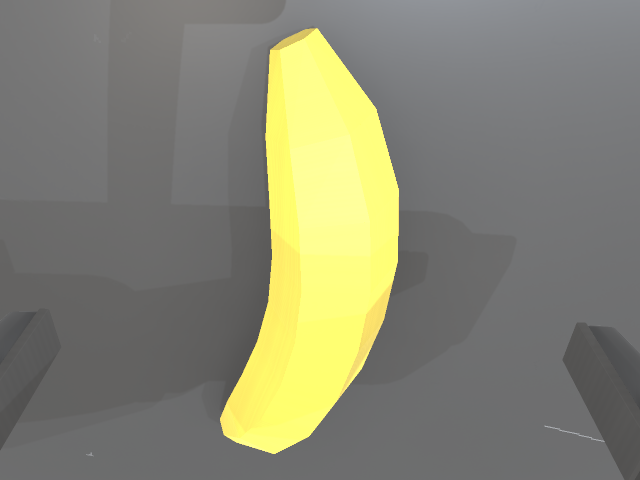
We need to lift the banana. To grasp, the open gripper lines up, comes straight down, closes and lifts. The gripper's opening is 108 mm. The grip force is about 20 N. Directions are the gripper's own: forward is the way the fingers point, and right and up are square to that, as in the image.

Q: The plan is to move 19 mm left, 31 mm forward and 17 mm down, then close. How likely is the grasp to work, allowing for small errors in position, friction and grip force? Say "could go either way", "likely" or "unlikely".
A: likely

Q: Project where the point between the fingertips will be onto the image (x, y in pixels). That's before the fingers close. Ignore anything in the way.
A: [245, 301]

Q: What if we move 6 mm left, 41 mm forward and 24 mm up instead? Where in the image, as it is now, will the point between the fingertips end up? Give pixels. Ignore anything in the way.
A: [296, 150]

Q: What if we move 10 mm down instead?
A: [312, 366]

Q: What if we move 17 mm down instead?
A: [311, 391]
